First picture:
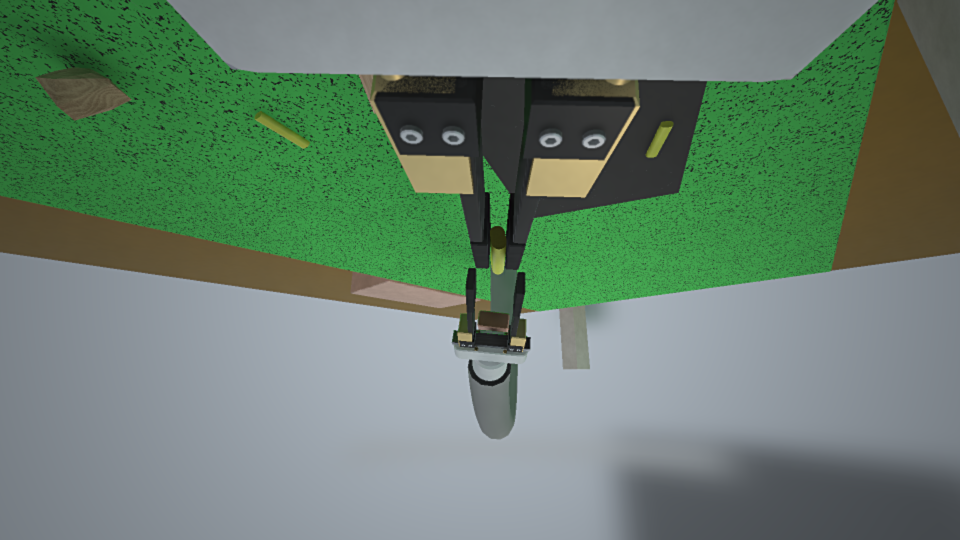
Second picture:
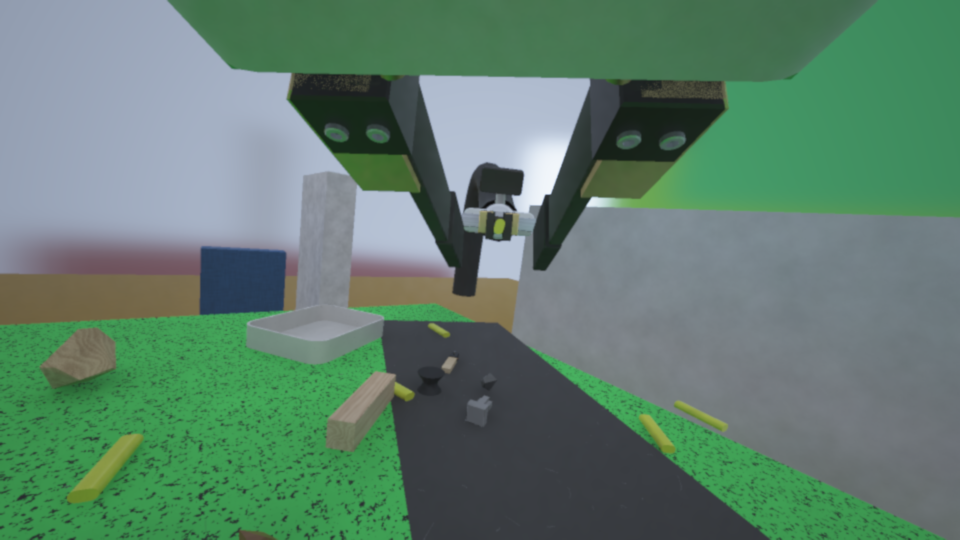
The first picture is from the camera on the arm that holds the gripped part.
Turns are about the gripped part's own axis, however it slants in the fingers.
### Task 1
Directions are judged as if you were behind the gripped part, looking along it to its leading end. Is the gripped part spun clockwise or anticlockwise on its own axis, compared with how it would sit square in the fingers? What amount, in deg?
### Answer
anticlockwise, 12°

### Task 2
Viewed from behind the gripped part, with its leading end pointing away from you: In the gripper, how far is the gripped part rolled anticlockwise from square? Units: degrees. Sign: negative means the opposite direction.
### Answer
+12
